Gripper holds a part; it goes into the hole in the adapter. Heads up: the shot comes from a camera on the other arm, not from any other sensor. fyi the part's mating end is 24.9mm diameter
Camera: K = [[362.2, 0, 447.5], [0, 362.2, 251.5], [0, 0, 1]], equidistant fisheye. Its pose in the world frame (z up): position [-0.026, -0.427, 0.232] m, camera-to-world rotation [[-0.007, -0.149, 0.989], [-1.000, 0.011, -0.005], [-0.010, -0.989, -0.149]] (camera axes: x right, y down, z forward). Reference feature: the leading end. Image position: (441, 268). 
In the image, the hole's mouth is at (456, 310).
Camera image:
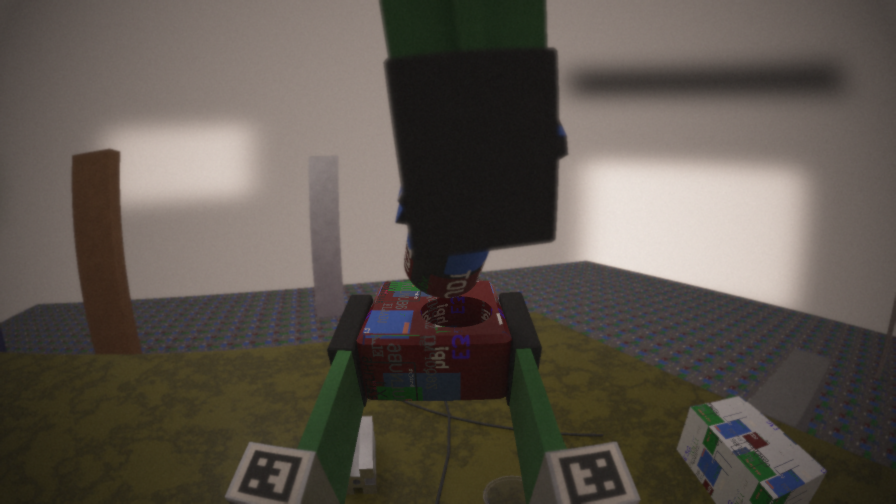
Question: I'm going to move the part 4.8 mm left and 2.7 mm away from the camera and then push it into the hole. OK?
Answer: Not yet. That move goes the wrong way. Tilt the part's rear end 11.0° left and 31.6° away from the camera, pivoting on its leading end. Shift the part 4.8 mm right and 2.7 mm away from the camera. Then guide it straight in.

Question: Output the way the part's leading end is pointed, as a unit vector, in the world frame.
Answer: [0.62, 0.18, -0.76]

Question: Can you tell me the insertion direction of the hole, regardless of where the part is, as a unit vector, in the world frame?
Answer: [0.14, -0.01, -0.99]

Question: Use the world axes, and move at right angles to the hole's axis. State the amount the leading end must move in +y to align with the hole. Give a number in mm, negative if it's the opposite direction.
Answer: -4.8

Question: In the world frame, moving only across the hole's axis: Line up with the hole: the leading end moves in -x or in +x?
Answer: +x
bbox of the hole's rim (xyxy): [420, 296, 492, 327]
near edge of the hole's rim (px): (457, 327)
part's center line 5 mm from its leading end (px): (444, 258)
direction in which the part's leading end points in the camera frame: [-0.18, 0.66, 0.73]
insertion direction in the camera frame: [0.02, 0.96, 0.28]
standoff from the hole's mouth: 16.6 mm
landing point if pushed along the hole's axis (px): (442, 313)
